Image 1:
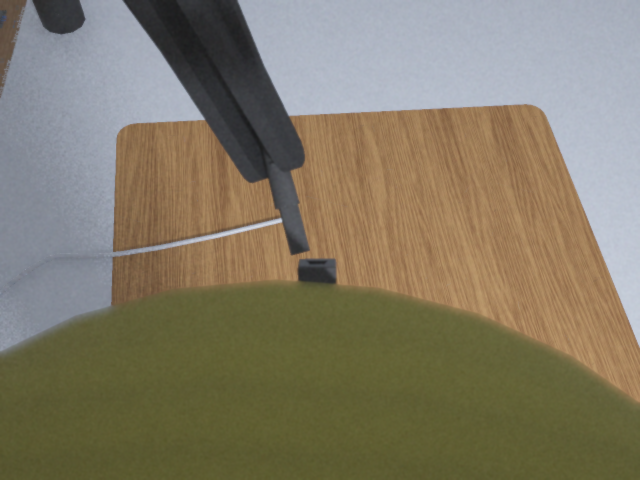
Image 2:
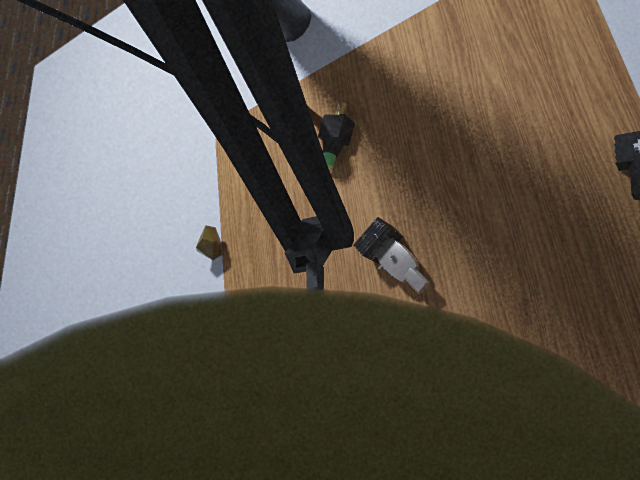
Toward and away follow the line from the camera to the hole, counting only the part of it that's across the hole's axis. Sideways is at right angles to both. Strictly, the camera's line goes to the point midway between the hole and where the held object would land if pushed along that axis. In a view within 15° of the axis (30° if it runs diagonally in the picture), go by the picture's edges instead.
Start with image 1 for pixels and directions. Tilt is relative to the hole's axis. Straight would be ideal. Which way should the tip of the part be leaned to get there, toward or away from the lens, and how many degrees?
Away from the lens, 15.7°
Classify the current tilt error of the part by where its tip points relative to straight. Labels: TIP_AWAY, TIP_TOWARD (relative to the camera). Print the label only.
TIP_TOWARD
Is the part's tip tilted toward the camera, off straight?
Yes.
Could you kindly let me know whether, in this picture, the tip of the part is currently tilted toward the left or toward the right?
The tip is tilted toward the right.
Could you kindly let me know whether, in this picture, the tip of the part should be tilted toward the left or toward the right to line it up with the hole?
The tip should be tilted toward the left.
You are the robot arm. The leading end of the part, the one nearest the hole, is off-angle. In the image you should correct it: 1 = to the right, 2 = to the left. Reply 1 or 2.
2
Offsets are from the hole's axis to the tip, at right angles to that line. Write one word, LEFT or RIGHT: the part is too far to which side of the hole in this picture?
LEFT
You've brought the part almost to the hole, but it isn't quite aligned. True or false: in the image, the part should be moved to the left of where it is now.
False
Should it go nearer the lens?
Yes
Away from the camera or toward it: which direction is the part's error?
Away from the camera.
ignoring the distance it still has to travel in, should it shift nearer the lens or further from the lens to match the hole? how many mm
nearer the lens, 1.1 mm
